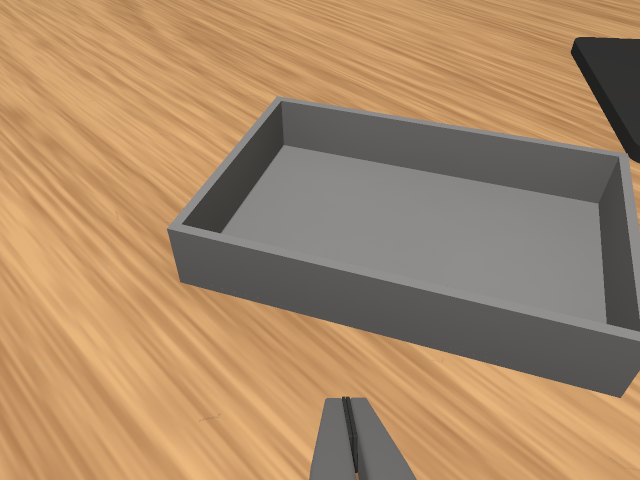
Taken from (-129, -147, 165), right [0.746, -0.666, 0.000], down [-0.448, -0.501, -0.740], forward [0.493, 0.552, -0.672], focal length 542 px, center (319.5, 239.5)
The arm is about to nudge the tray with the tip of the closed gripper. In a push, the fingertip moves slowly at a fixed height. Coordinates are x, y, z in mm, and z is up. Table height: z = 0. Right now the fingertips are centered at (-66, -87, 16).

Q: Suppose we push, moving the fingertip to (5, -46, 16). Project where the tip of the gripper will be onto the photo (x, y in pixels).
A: (400, 239)

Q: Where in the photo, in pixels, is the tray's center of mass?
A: (411, 225)

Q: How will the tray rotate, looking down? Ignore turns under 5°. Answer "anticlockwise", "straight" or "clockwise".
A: straight

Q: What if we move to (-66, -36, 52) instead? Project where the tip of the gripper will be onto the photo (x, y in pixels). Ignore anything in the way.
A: (235, 238)
